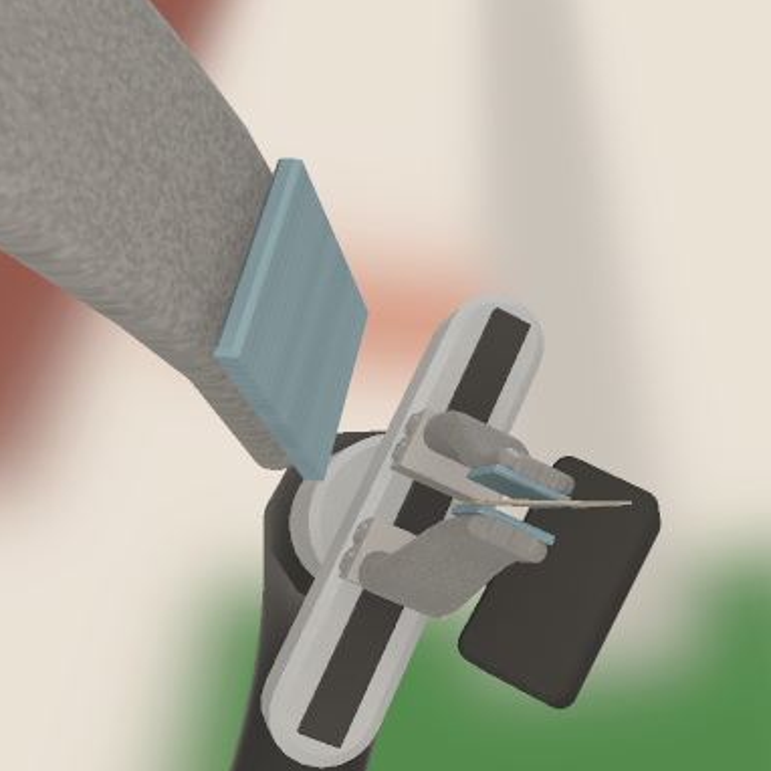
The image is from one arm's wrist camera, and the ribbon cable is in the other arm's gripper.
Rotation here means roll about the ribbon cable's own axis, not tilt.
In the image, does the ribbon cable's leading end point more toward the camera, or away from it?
toward
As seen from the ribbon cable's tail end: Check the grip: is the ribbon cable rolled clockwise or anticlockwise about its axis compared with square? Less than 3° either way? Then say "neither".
clockwise
